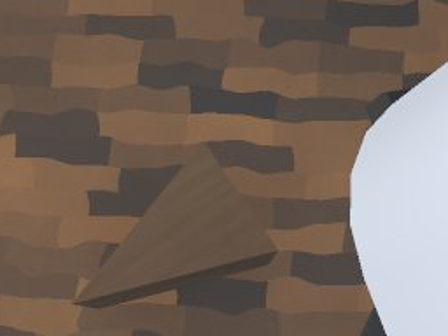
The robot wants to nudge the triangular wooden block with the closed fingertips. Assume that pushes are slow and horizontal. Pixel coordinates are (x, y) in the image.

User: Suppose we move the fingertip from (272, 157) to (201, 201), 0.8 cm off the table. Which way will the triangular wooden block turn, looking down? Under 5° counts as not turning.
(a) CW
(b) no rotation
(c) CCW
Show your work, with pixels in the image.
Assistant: In the image, it goes mostly left.
The center of mass is at (189, 240). Projected to the push's height, it's at (191, 245).
The push's line passes above the center of mass.
Pushing left, above the center of mass, turns it counterclockwise.
Answer: c
